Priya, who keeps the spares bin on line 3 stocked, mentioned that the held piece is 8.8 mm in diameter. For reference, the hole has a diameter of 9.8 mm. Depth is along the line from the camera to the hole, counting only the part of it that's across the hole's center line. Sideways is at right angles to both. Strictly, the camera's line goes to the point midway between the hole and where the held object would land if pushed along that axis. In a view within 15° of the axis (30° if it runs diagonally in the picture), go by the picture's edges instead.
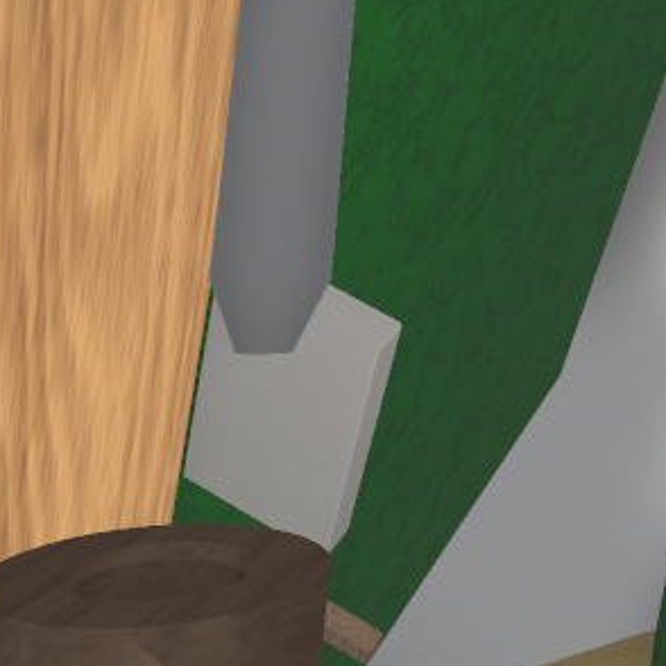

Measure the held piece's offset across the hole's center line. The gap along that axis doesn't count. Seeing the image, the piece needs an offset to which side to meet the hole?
The left
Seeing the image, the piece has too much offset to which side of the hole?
The right
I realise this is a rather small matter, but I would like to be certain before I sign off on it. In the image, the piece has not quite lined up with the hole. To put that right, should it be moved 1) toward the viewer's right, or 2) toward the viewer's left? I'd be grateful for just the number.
2
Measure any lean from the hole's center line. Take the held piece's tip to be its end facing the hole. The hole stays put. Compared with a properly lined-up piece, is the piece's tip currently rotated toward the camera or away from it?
The tip is rotated 3.5° toward the camera.
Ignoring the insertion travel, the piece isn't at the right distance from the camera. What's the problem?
It's too far from the camera.
